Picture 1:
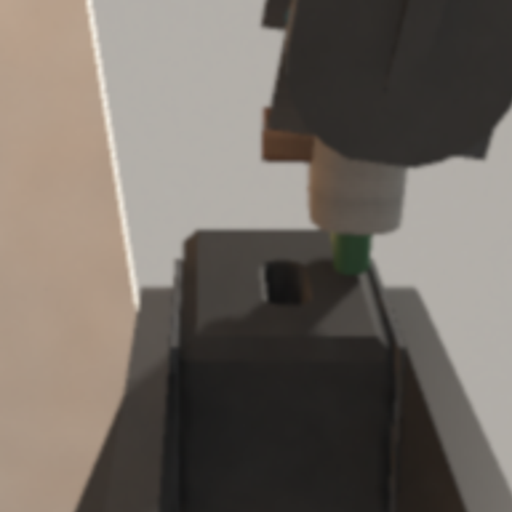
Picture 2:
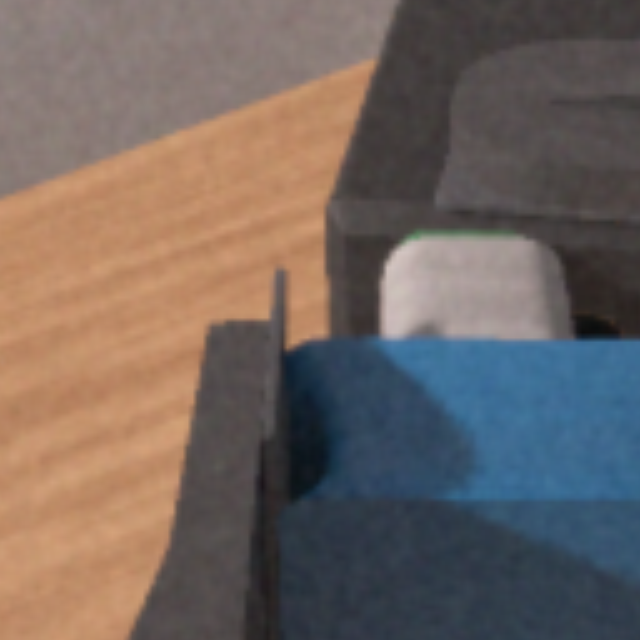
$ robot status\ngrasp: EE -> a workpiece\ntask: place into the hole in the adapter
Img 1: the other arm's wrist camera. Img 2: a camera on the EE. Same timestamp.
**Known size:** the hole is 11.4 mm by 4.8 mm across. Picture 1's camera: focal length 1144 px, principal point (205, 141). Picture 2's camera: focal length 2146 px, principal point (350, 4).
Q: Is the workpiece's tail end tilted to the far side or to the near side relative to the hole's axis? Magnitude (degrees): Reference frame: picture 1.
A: Near side, 9°
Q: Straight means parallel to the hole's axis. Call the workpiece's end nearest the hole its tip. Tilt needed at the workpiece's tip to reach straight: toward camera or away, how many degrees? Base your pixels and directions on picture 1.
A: Toward, 9°
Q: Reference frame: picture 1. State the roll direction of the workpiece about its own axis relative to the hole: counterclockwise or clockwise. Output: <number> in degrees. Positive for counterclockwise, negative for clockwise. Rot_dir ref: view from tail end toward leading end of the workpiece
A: -2
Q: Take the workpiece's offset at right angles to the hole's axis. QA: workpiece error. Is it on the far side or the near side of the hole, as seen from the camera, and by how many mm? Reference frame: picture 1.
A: Far side, 7.1 mm
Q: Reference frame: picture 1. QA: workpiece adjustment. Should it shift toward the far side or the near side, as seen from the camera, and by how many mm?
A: Near side, 7.1 mm
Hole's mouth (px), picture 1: (285, 281)
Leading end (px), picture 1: (349, 250)
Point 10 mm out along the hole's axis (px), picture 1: (287, 203)
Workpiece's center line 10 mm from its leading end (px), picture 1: (355, 180)
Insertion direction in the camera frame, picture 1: [0.00, 0.95, 0.31]
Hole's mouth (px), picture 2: (548, 342)
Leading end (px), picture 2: (467, 256)
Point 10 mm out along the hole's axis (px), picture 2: (538, 414)
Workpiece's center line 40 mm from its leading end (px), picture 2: (501, 585)
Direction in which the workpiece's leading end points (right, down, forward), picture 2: [0.00, -0.40, 0.92]
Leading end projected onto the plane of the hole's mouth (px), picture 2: (469, 248)
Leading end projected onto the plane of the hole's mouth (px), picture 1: (348, 260)
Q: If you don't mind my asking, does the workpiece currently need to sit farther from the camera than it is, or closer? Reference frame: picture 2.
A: farther
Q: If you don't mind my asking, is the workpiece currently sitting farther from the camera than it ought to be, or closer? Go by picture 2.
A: closer
